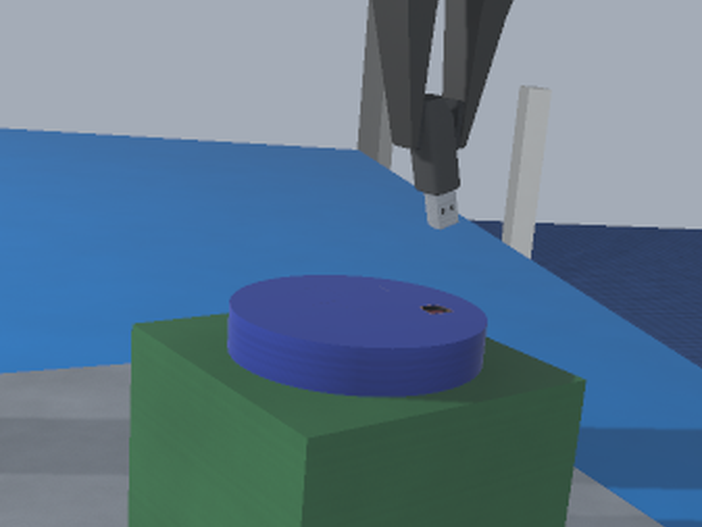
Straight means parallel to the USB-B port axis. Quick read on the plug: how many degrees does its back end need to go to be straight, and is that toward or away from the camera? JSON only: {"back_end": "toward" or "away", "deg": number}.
{"back_end": "away", "deg": 11}
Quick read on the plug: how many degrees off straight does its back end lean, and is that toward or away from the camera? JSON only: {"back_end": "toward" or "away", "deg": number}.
{"back_end": "toward", "deg": 11}
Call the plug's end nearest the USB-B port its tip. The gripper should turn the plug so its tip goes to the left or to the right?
So the tip goes to the left.
